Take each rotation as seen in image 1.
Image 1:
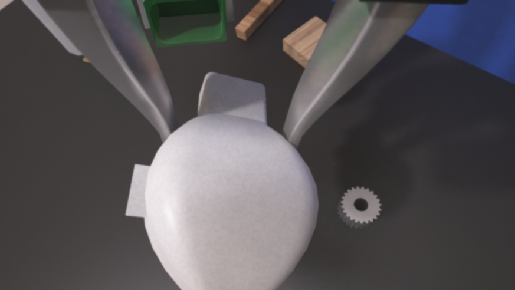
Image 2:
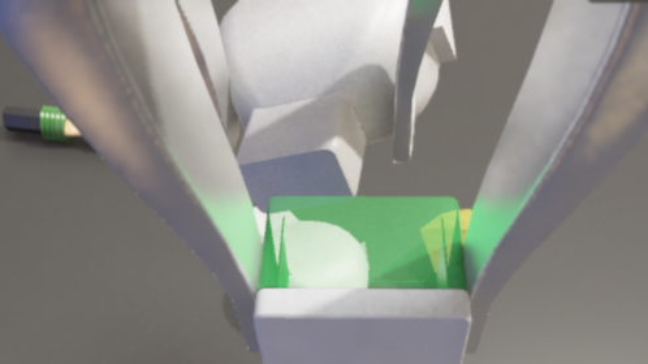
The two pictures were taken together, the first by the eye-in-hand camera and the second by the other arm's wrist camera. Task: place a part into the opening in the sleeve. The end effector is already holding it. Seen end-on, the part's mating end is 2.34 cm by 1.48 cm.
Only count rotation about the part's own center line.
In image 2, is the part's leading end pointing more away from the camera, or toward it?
toward
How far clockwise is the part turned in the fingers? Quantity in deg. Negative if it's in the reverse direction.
17
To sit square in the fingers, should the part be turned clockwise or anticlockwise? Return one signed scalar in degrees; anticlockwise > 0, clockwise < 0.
17
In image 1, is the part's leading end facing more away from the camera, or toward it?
away
